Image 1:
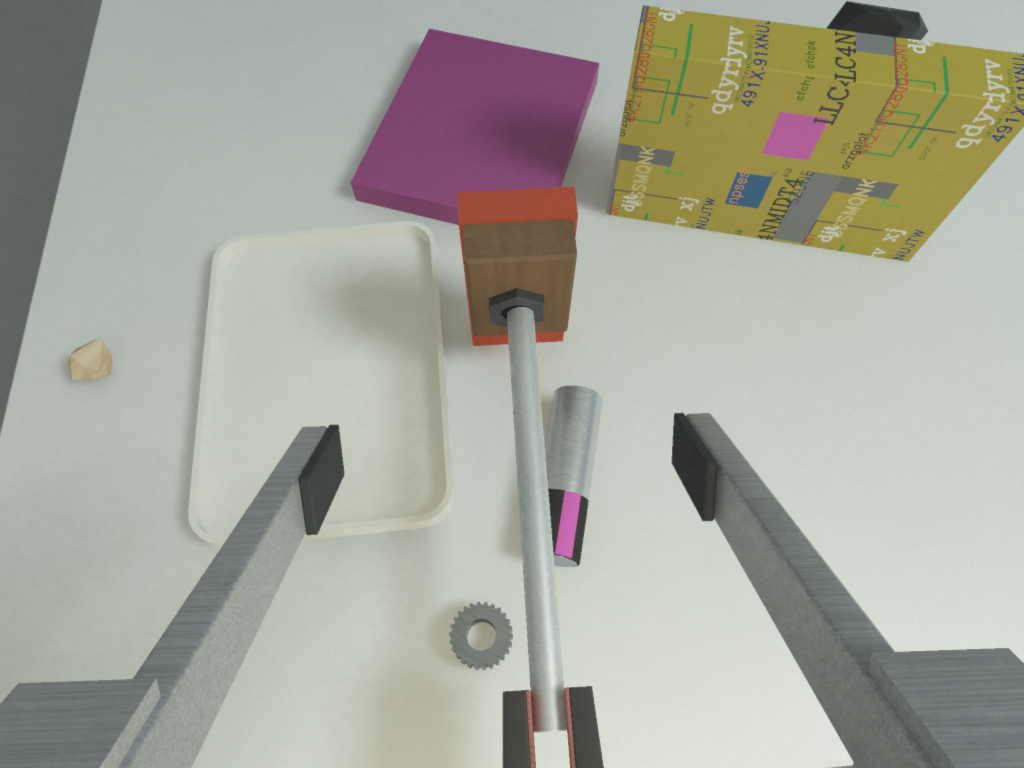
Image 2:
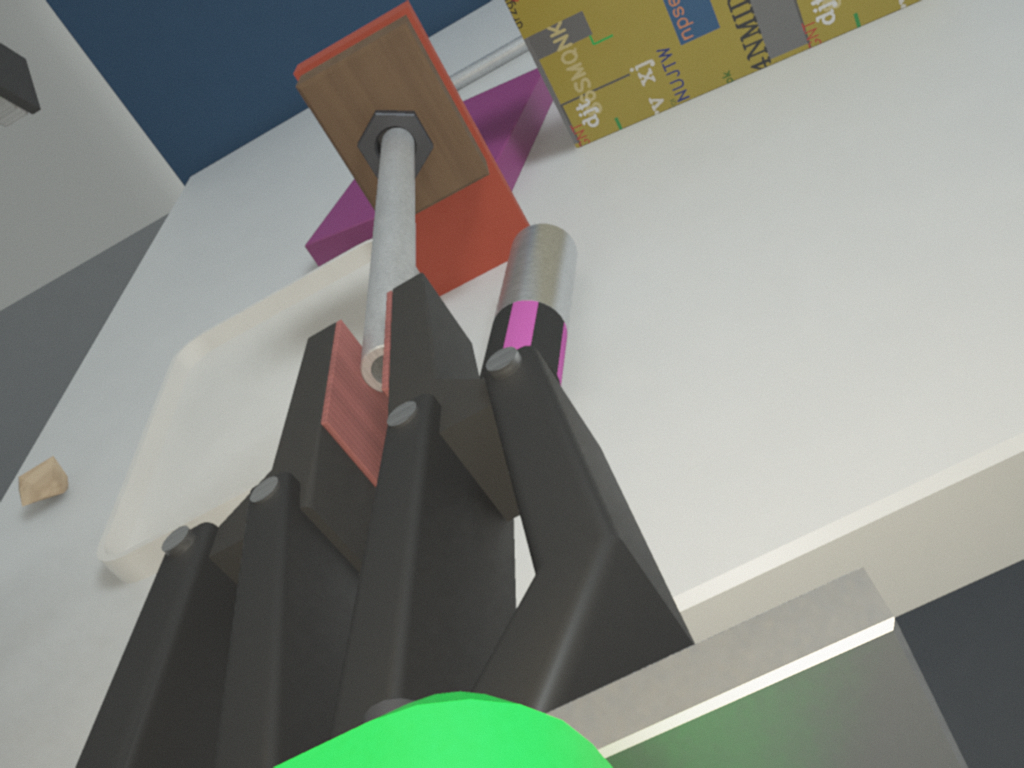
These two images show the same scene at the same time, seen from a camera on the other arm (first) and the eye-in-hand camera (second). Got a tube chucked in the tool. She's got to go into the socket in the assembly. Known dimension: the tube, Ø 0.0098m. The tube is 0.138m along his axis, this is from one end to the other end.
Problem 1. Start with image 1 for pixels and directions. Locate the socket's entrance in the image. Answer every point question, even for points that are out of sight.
[517, 314]
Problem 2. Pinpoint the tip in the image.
[520, 314]
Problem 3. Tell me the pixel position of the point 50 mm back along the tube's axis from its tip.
[529, 441]
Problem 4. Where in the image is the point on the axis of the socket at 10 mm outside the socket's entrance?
[518, 338]
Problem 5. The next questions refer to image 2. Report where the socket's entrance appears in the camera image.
[395, 147]
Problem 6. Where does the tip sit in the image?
[398, 144]
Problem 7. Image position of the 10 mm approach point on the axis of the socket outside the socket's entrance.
[395, 157]
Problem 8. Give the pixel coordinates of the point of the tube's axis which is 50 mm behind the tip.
[395, 199]
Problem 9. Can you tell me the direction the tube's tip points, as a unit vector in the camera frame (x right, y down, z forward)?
[-0.09, -0.51, 0.85]
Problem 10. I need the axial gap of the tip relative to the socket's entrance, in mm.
0 mm
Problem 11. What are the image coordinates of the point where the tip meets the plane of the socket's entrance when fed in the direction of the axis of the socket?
[398, 143]
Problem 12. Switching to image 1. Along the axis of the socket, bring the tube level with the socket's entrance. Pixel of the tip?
[520, 313]
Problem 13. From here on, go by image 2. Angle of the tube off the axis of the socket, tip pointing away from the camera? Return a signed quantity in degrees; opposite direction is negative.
0
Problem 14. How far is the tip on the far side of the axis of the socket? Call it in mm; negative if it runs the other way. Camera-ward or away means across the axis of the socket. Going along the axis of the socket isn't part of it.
-1
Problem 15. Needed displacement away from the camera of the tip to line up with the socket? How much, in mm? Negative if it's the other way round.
1
